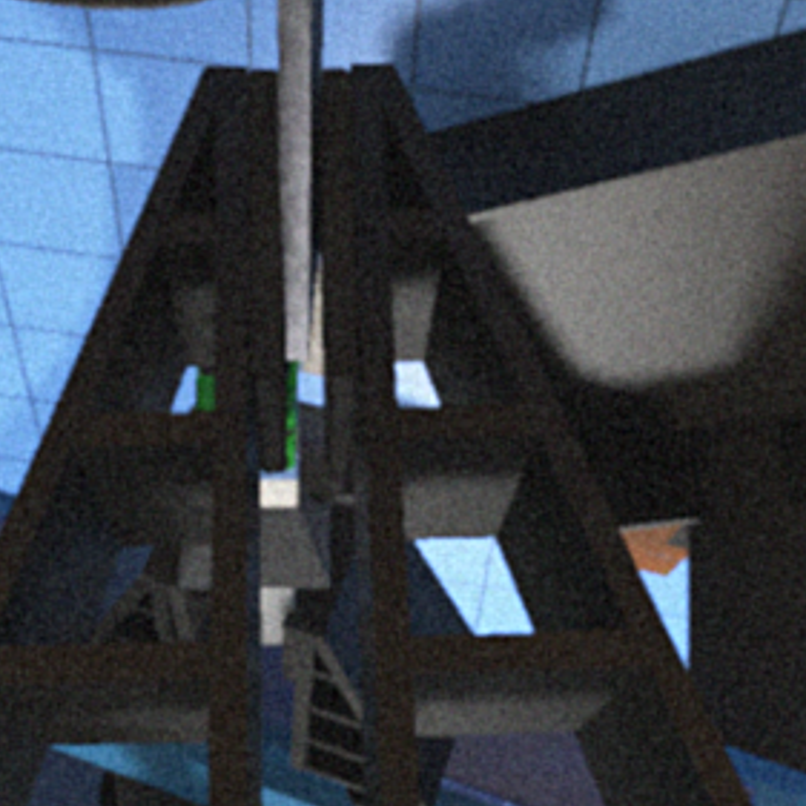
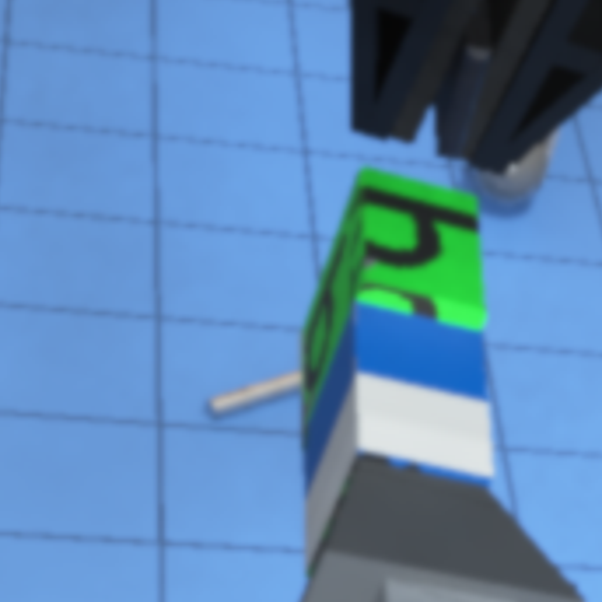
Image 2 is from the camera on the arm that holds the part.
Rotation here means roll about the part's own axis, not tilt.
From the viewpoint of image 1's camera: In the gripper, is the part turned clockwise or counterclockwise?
Counterclockwise

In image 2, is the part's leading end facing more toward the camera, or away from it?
Away

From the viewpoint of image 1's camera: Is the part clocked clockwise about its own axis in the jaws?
No
